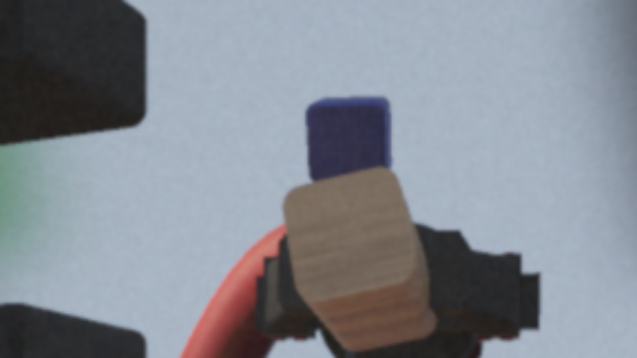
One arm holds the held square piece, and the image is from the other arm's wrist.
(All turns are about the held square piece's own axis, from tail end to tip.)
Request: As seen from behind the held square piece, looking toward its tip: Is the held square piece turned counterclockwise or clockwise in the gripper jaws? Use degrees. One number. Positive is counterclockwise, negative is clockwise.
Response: -12
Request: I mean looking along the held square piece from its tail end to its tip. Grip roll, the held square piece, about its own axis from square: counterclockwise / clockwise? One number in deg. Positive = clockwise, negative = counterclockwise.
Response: +12
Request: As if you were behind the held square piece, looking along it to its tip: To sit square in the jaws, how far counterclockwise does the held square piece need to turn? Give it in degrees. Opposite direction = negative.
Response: +12
